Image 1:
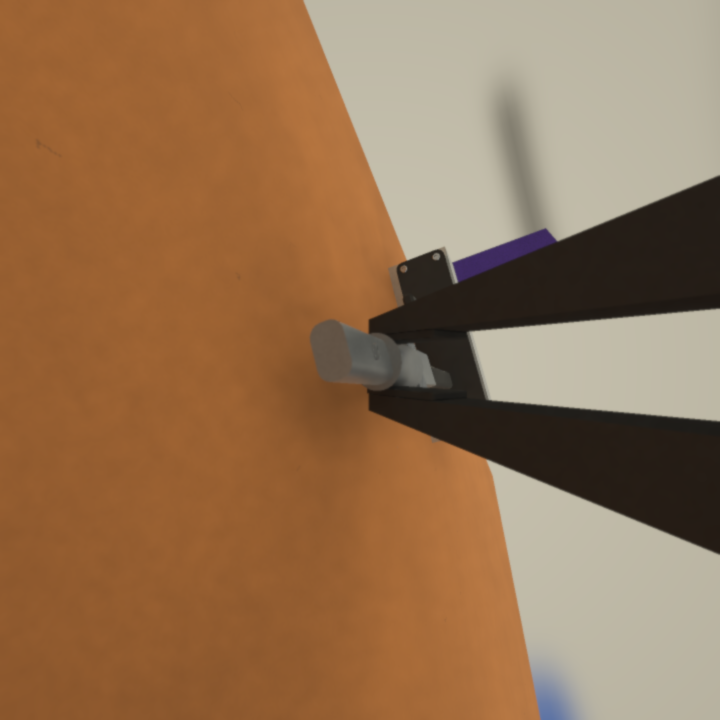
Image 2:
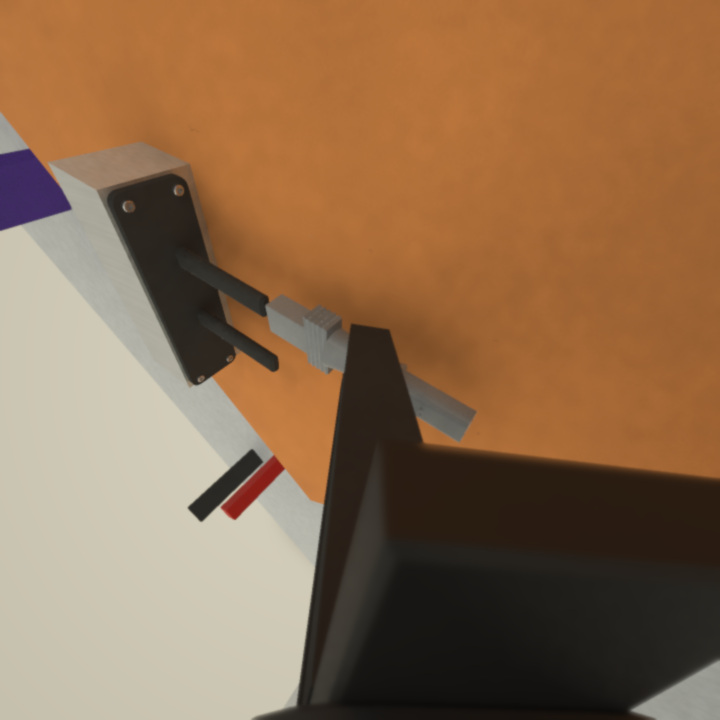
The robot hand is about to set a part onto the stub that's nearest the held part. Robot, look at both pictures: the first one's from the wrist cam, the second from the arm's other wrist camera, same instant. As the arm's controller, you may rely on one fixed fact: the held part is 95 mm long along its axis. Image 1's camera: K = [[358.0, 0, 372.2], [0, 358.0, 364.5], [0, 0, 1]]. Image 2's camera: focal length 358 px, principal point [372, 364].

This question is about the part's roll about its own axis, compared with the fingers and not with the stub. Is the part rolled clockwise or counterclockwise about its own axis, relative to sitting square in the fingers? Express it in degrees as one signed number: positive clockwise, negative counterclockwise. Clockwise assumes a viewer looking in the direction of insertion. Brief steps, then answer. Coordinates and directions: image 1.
Across its leading end, its midline runs from [416, 357] to [426, 388]
Square in the fingers, that would run from [421, 356] to [421, 389]
So it's rolled about 18° counterclockwise
=> -18
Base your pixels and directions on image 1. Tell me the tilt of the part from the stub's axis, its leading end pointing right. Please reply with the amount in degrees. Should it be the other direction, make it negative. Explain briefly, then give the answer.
Leading end at [421, 372]
50 mm back along its center line: [389, 364]
If it were straight, that would be at [389, 364]
The difference has a component of 0.0 px right
At about 2.72 px/mm, that's 0.0 / 2.72 = 0.0 mm
Its tail end leans asin(0.0 / 50) = 0° that way
=> 0
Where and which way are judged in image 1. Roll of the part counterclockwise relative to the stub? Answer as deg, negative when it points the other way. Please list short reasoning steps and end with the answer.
Across its leading end, its midline runs from [416, 357] to [426, 388]
Matched to the stub, that would run from [417, 357] to [425, 388]
So it's rolled about 2° counterclockwise
=> 2
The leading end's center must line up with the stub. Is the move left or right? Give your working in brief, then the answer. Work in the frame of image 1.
Leading end at [421, 372], stub at [427, 376]
Gap along the axis ≈ 3.4 mm
Pushed straight on, it lands at [423, 373]
Its miss has a component of 4.5 px left
Scale that way ≈ 2.03 px/mm
Offset = 4.5 / 2.03 = 2.2 mm
=> right
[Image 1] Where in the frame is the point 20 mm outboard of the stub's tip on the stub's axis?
[418, 374]
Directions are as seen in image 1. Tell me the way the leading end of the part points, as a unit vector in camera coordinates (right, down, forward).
[0.35, 0.08, 0.93]
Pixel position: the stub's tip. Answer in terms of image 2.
[267, 307]
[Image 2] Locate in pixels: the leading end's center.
[276, 312]
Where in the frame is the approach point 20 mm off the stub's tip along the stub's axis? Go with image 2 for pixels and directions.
[300, 327]
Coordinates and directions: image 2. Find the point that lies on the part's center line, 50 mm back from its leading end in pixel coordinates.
[366, 366]
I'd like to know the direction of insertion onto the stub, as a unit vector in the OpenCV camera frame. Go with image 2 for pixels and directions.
[-0.81, -0.48, 0.33]
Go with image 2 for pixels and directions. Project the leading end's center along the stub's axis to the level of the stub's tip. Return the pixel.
[270, 309]
